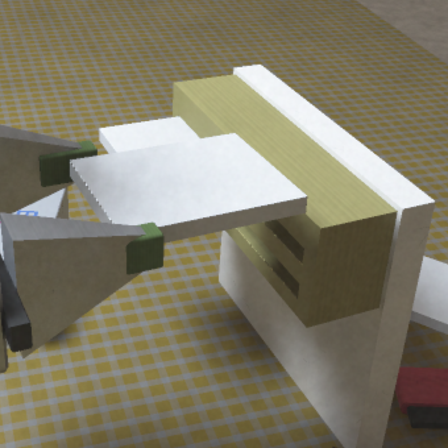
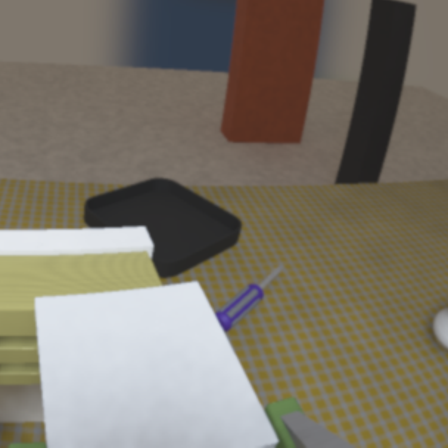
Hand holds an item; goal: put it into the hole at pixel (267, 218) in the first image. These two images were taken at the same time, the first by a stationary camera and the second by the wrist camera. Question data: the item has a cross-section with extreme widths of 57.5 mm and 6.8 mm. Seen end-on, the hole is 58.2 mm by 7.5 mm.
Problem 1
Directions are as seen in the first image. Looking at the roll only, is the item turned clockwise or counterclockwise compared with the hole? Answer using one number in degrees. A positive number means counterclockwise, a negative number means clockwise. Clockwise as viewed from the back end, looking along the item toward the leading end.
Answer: +3
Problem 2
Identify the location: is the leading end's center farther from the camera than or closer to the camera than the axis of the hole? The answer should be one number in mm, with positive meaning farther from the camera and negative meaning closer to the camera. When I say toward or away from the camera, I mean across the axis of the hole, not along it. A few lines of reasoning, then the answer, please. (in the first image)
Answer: The first image: leading end at [268, 170], hole at [267, 218]
The second image: leading end at [118, 298], hole at [69, 341]
Let g be the gap along the axis, d the offset away from the first image's camera, and s the offset downward in the first image
s ≈ -19.1 mm
In the first image it looks -4.2 mm out along the axis: 0.9 g + 0.44 d + 0.01 s = -4.2
In the second image it looks 18.9 mm across the axis (right is positive): -0.9 d + 0.44 s = 18.9
Solving: g = 10.4 mm, d = -30.3 mm
Answer: -30.3
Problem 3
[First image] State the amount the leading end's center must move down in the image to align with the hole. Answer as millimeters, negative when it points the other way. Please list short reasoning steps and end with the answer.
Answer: Leading end at [268, 170], hole at [267, 218]
Gap along the axis ≈ 10.6 mm
Pushed straight in, it lands at [292, 165]
Its miss has a component of 47.2 px up in the image
Scale that way ≈ 2.47 px/mm
Offset = 47.2 / 2.47 = 19.1 mm
Answer: +19.1
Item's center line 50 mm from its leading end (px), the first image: [146, 193]
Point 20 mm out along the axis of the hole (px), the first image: [225, 228]
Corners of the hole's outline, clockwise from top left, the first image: [237, 178], [303, 248], [301, 264], [236, 193]
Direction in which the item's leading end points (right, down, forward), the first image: [0.91, -0.16, 0.39]
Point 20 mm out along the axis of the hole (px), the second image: [75, 378]
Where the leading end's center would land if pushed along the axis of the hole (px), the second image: [112, 279]
